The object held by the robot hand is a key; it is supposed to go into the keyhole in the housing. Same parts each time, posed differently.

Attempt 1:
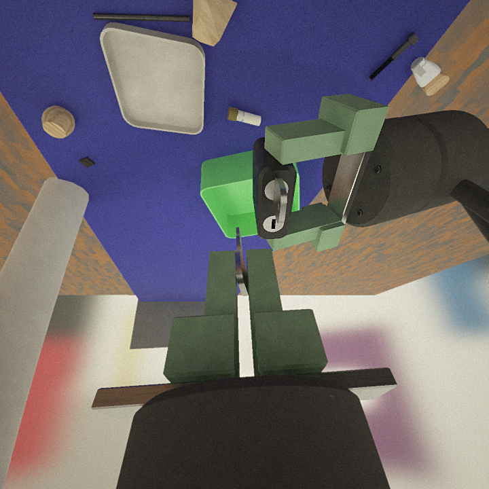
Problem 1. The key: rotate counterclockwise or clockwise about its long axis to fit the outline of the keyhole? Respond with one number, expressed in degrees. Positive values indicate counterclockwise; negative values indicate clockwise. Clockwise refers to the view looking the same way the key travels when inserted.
-10
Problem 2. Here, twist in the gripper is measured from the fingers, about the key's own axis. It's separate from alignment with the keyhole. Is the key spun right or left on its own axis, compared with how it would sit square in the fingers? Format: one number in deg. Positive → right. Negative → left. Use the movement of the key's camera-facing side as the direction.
-10
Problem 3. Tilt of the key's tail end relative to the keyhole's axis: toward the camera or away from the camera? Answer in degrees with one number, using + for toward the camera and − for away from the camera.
-2
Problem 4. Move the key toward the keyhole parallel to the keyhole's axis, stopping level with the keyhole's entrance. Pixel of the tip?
(237, 225)
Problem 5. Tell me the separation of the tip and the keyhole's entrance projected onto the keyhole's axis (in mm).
3 mm

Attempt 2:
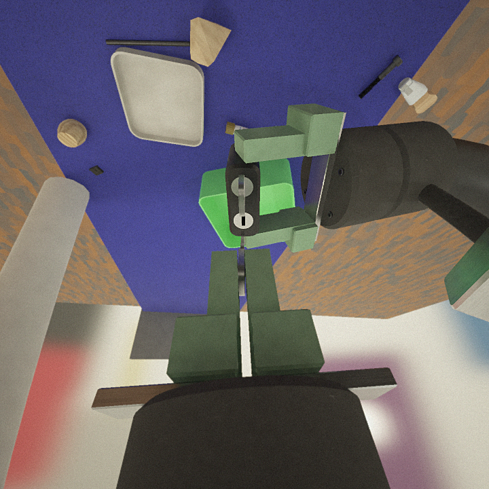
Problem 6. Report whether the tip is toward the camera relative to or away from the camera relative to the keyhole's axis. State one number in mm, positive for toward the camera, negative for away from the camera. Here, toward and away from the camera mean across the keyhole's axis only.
0
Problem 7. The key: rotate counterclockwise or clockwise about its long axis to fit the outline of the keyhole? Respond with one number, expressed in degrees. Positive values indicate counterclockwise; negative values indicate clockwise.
0
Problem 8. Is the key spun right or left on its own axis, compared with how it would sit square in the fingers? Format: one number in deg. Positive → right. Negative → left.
0
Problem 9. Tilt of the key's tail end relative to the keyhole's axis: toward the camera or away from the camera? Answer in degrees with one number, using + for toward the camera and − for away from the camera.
0
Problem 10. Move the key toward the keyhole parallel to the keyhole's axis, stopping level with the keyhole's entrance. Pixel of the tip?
(243, 220)
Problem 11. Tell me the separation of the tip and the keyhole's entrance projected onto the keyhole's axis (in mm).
13 mm

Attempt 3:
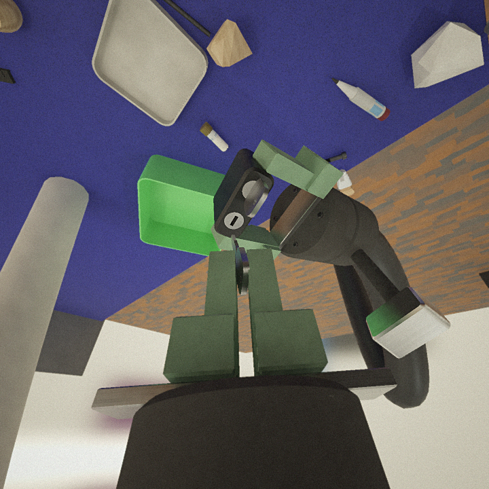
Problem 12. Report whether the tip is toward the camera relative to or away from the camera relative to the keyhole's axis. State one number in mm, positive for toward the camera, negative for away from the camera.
-3
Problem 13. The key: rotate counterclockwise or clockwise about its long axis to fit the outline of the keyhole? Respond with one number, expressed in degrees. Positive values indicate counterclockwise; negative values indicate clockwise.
-24
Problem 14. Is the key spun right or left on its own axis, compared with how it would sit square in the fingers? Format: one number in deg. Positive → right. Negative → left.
7
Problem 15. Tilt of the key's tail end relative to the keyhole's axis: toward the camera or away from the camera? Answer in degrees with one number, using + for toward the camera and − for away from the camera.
3
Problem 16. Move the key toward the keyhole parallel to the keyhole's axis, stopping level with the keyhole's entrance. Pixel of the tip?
(231, 225)
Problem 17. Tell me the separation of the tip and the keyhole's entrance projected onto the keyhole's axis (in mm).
14 mm

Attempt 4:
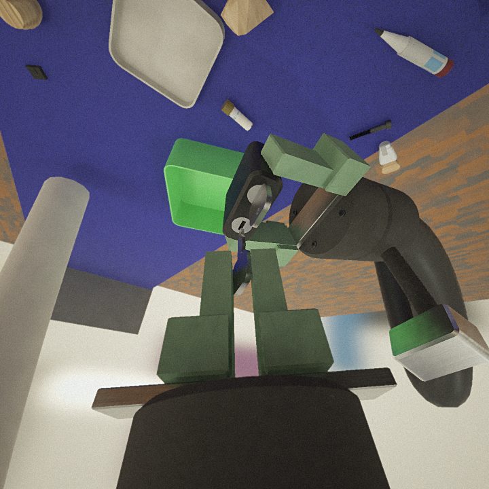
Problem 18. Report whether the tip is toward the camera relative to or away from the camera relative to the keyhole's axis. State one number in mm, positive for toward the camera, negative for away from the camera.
0
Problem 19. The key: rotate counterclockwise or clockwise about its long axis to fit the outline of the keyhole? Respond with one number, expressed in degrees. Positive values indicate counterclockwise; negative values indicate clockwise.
0
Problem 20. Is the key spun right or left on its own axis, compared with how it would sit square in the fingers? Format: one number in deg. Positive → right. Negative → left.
25
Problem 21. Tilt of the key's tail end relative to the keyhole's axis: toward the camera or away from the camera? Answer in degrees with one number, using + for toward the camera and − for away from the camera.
0
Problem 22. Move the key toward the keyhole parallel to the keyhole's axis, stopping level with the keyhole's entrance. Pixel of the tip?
(241, 225)
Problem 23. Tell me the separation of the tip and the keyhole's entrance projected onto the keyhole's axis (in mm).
4 mm

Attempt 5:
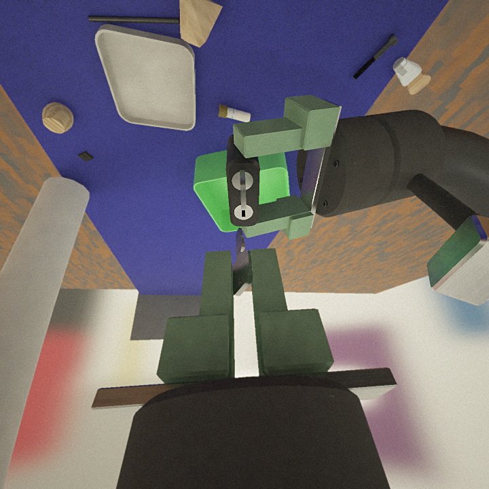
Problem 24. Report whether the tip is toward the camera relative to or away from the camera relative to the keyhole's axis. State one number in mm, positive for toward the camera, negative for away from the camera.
4
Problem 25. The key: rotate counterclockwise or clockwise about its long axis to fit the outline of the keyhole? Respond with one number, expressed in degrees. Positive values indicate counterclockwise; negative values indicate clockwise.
29
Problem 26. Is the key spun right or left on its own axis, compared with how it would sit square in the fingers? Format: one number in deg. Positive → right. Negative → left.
29
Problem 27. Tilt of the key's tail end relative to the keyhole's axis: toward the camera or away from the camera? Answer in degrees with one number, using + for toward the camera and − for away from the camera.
0
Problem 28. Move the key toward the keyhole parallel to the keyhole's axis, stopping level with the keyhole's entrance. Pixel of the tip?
(239, 208)
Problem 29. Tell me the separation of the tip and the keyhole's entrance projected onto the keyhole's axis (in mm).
23 mm

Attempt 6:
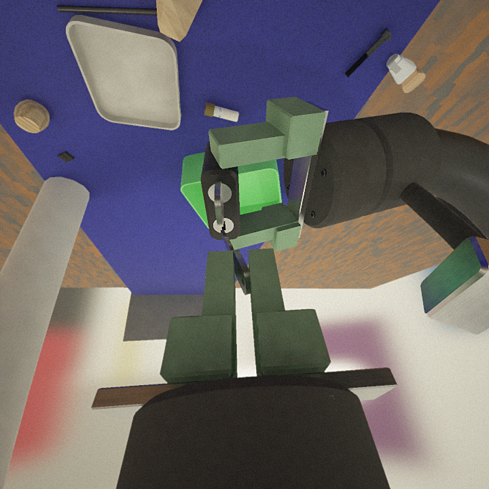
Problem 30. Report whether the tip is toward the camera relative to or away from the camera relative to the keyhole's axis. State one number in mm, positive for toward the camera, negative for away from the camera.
2
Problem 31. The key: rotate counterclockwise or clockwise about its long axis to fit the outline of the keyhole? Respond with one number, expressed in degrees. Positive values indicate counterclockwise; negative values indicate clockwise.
0
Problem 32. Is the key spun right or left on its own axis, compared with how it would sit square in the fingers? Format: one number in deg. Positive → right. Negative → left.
0
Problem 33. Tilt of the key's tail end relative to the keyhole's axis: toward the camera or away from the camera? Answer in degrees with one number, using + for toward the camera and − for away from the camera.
3
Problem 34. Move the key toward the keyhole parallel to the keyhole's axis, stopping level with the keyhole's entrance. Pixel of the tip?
(222, 223)
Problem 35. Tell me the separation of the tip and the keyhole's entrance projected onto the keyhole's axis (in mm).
8 mm

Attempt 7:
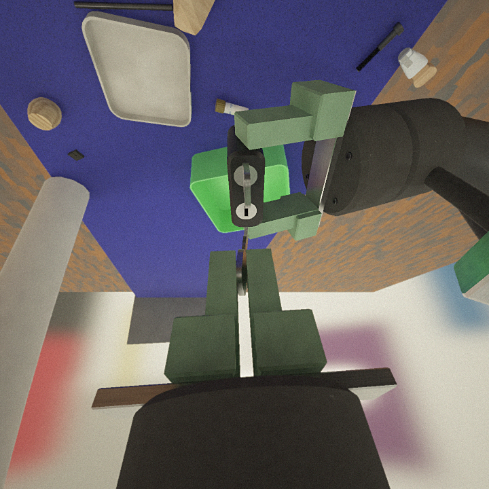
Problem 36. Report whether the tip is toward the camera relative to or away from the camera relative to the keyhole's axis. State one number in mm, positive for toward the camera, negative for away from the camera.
-6
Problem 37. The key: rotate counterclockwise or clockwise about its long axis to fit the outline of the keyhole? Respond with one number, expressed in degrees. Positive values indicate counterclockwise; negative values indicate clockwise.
-5
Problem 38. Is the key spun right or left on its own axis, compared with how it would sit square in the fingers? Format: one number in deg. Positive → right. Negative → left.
-5
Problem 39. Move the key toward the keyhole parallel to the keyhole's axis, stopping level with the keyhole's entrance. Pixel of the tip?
(245, 218)
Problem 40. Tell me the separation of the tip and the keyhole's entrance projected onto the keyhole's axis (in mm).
11 mm

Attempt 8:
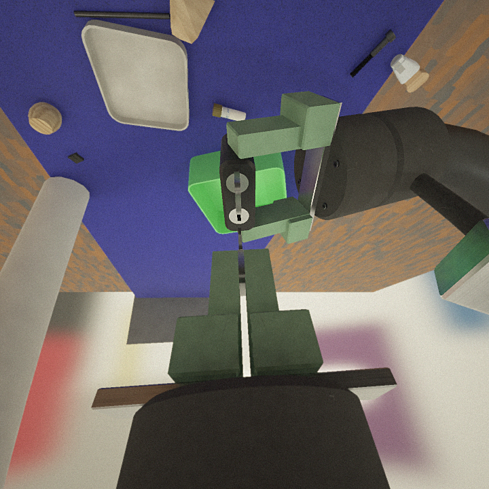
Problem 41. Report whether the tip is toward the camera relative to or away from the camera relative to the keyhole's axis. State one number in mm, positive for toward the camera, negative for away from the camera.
0
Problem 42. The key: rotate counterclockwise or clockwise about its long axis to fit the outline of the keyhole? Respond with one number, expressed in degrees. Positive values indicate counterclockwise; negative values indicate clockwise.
0
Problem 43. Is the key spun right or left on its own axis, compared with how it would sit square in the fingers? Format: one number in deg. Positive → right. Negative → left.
0
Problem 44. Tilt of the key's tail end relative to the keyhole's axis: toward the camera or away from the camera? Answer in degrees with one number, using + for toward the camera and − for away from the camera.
0
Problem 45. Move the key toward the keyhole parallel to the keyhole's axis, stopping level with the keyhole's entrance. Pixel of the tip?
(238, 216)
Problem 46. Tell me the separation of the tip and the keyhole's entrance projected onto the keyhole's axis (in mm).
14 mm
